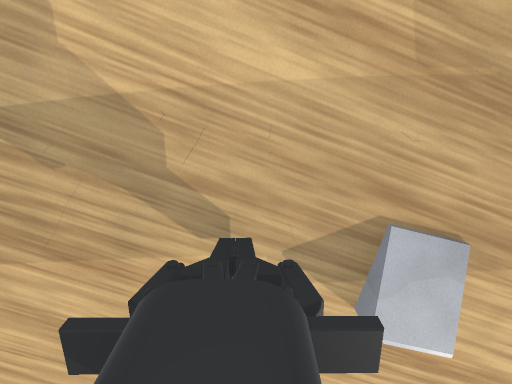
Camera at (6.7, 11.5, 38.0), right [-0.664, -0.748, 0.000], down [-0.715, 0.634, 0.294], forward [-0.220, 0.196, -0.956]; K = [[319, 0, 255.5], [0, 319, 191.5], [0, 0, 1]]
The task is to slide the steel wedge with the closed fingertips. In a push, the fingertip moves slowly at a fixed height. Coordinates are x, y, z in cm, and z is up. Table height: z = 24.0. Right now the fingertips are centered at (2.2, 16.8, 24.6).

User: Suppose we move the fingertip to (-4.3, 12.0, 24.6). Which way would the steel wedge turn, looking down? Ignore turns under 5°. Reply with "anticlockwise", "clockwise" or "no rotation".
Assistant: clockwise

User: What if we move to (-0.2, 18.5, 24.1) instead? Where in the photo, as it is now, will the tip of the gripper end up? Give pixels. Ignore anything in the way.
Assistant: (242, 296)
